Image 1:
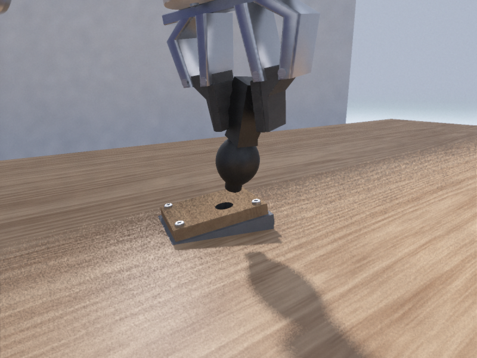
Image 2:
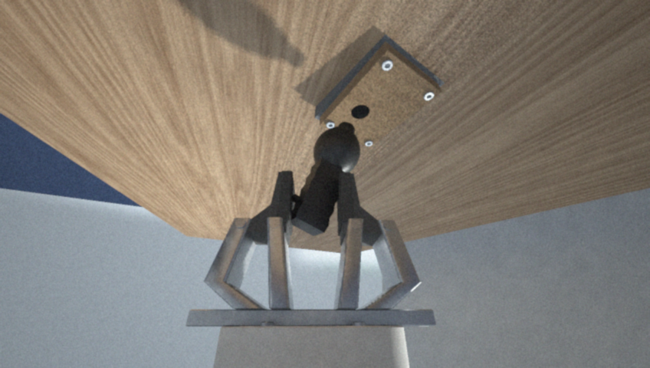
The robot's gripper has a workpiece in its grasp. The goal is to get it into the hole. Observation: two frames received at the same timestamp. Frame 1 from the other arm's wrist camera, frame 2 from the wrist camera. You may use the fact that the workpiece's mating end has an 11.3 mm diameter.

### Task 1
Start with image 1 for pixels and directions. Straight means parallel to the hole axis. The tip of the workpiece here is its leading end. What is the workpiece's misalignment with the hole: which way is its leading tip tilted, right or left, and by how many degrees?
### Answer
Left, 15.2 degrees
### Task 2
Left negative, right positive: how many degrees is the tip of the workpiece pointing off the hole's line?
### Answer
-15.2°
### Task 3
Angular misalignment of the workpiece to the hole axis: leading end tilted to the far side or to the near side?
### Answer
far side
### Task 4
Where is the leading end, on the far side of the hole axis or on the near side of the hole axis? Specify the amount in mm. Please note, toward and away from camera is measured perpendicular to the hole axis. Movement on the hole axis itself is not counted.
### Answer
near side, 5.8 mm
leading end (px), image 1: (233, 188)
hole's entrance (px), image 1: (224, 205)
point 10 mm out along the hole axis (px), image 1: (221, 192)
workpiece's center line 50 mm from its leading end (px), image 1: (245, 116)
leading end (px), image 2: (346, 128)
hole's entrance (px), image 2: (360, 112)
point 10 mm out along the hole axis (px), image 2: (361, 123)
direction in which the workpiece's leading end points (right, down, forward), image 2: [0.34, -0.82, 0.47]
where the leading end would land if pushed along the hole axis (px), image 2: (345, 112)
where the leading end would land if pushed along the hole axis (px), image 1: (236, 207)
